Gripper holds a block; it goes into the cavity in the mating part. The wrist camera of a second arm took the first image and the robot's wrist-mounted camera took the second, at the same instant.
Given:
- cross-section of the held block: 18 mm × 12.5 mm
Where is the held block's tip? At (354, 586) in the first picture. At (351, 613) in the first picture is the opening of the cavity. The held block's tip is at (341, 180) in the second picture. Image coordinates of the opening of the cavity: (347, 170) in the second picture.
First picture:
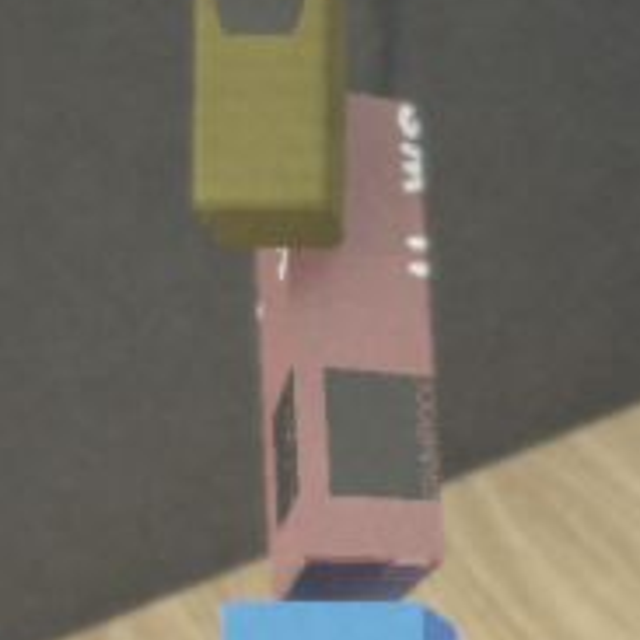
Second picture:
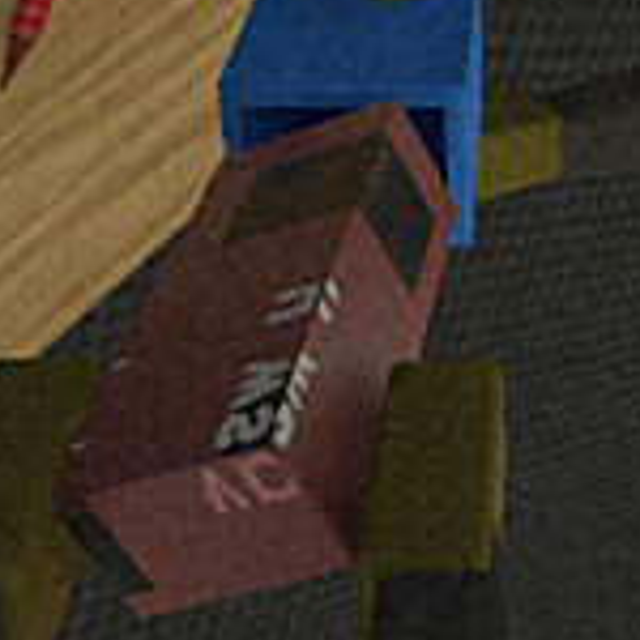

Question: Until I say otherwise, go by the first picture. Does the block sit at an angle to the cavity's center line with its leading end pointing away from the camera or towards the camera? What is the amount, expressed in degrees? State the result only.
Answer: Towards, 7.0 deg
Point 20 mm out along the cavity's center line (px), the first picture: (352, 400)
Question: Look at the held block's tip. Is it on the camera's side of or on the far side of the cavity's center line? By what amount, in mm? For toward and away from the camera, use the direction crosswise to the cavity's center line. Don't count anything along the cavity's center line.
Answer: Far side, 0.2 mm
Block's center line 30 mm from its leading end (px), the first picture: (338, 284)
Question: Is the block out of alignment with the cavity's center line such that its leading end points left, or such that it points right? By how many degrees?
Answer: Right, 3.2 deg
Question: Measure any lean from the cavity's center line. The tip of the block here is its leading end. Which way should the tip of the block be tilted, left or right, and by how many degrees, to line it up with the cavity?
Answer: Left, 3.2 degrees
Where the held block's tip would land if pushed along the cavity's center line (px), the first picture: (354, 614)
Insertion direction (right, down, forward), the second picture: [-0.03, -0.52, 0.86]
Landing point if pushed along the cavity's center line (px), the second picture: (345, 168)
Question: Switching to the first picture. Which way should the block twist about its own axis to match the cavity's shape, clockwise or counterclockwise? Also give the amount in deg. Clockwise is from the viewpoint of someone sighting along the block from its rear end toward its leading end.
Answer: Clockwise, 23.5 deg
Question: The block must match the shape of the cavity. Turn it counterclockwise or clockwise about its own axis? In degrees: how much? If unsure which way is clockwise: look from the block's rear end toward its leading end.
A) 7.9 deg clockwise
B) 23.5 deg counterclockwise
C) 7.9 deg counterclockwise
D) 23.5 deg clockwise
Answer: D
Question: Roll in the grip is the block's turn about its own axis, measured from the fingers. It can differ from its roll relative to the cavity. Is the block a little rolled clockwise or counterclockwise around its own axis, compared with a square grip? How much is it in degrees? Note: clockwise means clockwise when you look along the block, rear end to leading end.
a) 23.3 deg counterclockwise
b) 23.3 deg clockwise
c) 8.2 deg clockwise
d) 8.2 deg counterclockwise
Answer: a
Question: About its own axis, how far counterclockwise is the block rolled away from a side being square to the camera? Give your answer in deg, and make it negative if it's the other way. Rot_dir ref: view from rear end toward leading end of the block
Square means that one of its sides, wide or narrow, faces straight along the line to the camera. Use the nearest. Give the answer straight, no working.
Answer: 12.1
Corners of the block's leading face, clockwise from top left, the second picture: (230, 157), (395, 101), (452, 204), (292, 254)
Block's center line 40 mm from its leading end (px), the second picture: (218, 490)
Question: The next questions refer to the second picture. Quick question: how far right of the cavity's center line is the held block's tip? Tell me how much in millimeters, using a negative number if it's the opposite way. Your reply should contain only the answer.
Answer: -0.3
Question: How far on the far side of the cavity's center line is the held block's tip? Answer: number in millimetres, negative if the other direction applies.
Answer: -0.2
